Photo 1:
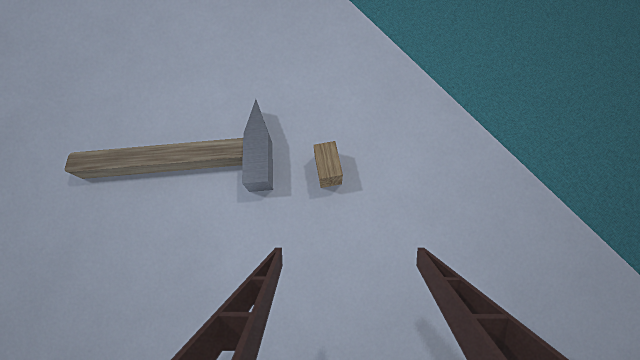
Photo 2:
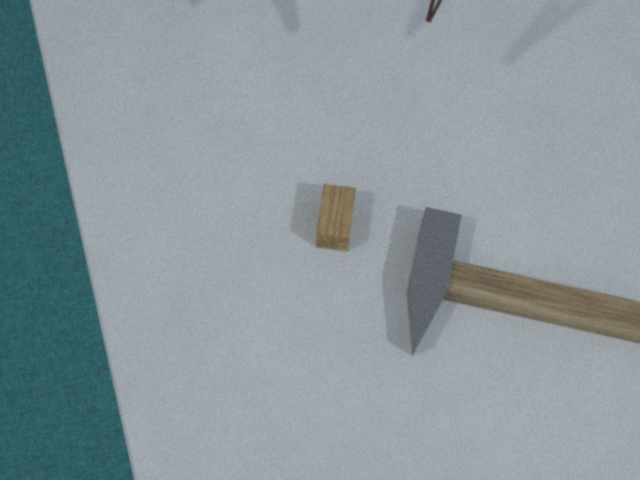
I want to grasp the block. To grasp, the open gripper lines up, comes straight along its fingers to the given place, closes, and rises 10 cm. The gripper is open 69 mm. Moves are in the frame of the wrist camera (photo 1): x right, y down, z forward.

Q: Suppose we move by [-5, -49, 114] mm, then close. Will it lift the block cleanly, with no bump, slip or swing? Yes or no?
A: No

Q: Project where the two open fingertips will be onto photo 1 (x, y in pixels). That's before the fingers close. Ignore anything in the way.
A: [293, 170] and [367, 169]

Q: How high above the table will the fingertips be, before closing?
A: 33 mm

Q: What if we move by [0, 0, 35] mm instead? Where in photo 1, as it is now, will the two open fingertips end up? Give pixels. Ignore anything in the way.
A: [289, 241] and [397, 241]
